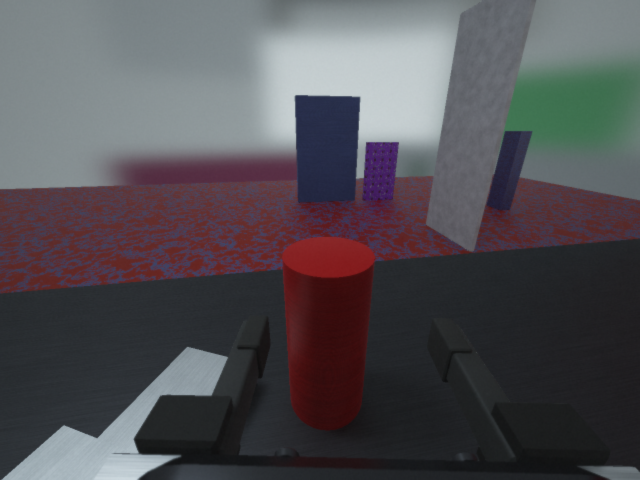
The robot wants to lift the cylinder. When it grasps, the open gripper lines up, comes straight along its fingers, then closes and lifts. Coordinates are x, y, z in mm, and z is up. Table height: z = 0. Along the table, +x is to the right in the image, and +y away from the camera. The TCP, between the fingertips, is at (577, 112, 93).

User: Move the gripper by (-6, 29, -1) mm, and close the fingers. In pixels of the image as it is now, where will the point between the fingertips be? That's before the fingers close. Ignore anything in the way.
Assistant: (332, 293)

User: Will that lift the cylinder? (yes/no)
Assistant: no

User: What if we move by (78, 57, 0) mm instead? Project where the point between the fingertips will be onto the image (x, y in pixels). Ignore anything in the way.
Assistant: (470, 265)

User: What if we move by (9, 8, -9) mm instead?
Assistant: (366, 334)
